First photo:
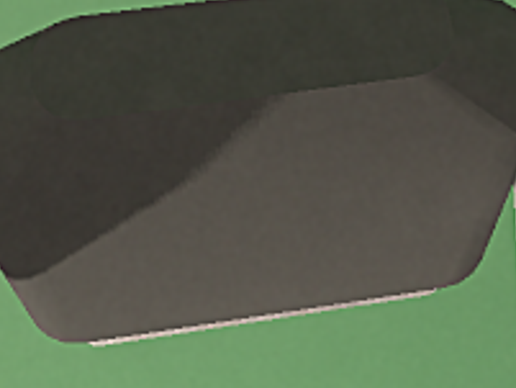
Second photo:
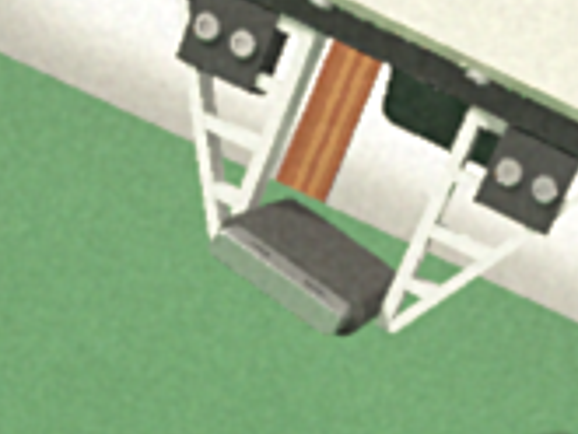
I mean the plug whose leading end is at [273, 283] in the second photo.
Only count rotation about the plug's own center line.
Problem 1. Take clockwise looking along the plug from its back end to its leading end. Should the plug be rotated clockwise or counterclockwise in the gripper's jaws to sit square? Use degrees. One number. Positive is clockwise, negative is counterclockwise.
9

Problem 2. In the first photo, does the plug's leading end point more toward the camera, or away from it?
Away

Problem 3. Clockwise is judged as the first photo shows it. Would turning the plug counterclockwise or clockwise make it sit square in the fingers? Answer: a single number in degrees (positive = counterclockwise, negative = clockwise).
-9
